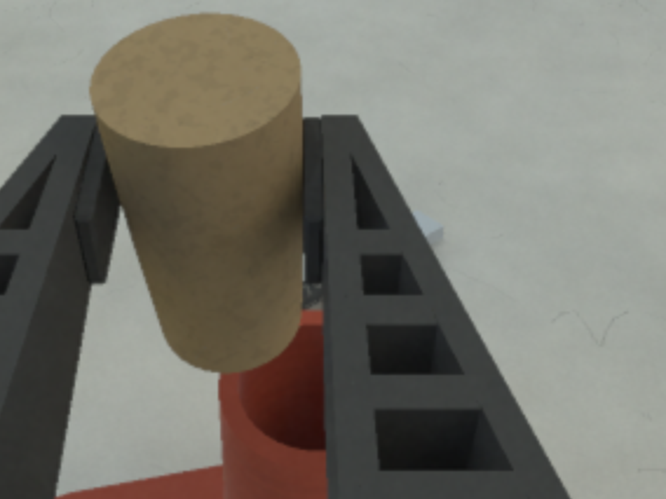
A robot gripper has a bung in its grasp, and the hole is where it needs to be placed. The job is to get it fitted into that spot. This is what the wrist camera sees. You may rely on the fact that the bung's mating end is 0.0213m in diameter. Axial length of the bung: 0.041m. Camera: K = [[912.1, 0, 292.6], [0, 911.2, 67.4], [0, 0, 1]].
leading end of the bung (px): [231, 310]
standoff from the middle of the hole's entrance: 15 mm
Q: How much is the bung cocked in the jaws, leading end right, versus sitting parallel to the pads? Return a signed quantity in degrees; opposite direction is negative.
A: 2.9
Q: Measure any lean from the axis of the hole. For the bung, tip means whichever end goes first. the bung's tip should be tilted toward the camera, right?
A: yes
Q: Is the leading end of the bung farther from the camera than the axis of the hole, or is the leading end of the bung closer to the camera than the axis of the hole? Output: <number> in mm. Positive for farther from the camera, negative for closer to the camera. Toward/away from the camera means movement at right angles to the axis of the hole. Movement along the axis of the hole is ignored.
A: 0
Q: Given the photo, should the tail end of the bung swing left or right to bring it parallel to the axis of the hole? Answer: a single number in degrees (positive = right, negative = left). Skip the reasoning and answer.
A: 3.3
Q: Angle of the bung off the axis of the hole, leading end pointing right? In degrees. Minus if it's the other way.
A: 3.3
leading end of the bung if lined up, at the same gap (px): [316, 308]
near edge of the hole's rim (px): [318, 450]
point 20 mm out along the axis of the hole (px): [317, 282]
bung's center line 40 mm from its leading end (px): [197, 82]
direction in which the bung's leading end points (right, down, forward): [0.05, 0.78, 0.62]
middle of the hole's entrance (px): [314, 383]
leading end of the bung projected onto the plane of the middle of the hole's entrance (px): [234, 385]
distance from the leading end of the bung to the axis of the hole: 12 mm
